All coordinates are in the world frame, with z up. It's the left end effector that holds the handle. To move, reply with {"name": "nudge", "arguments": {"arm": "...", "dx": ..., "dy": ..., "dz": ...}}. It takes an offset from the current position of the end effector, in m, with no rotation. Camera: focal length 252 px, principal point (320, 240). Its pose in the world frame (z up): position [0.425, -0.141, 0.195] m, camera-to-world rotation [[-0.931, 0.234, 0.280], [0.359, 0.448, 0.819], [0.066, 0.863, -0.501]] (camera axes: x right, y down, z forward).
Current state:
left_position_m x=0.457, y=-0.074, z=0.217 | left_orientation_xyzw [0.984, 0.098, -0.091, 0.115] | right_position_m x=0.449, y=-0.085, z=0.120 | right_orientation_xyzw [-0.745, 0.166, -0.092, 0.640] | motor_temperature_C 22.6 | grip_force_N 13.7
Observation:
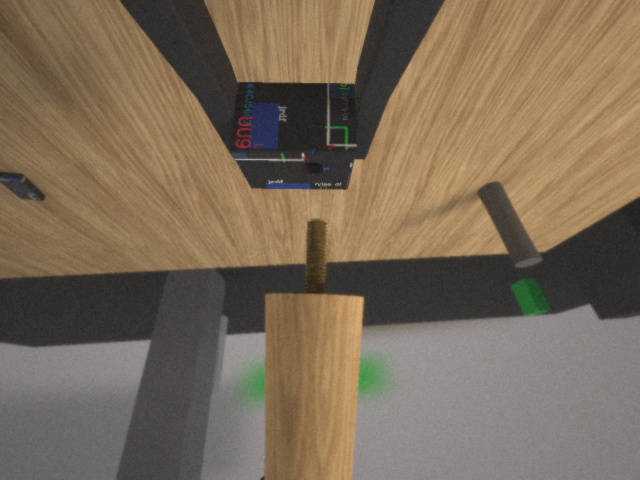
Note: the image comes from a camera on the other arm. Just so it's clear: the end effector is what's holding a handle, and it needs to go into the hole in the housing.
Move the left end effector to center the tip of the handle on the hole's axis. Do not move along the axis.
{"name": "nudge", "arguments": {"arm": "left", "dx": 0.003, "dy": 0.002, "dz": -0.001}}

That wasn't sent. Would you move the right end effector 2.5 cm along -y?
{"name": "nudge", "arguments": {"arm": "right", "dx": 0.000, "dy": -0.025, "dz": 0.000}}
